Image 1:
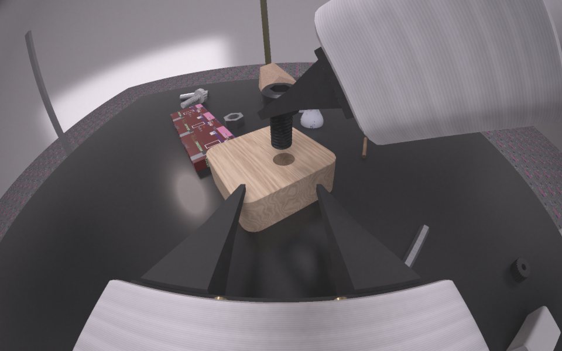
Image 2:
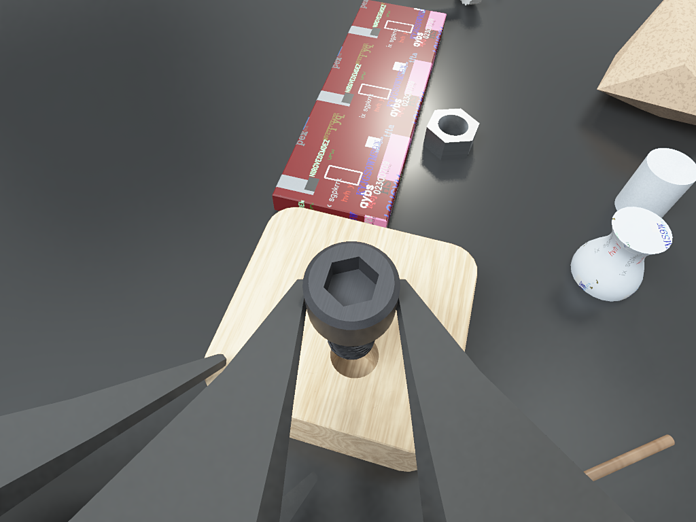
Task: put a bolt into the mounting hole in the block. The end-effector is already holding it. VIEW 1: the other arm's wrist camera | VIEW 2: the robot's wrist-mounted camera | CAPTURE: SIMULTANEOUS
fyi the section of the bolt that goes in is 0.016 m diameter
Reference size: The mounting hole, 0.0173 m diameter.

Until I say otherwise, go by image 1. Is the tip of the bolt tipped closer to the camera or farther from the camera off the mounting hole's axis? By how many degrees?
5° farther
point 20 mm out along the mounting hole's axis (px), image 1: (282, 136)
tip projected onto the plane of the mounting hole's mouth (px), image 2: (350, 354)
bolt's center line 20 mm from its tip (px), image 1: (281, 120)
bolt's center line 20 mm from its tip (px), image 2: (351, 315)
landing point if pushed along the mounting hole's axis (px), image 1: (282, 160)
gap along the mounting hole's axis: 15 mm
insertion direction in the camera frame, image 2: [-0.03, 0.54, 0.84]

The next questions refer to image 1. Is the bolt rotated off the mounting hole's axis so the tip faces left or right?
left

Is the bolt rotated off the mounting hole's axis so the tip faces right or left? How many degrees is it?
3° left

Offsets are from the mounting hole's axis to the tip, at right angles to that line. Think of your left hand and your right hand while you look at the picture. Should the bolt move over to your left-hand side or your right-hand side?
It should move over to the right-hand side.

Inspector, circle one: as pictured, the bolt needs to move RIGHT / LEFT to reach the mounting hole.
Right
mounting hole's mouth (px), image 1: (283, 159)
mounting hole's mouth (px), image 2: (354, 354)
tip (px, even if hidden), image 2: (351, 337)
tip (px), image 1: (281, 143)
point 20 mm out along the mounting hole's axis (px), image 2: (356, 331)

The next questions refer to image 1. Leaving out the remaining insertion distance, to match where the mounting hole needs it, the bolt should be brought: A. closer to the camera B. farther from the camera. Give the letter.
B

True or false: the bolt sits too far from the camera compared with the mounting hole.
False
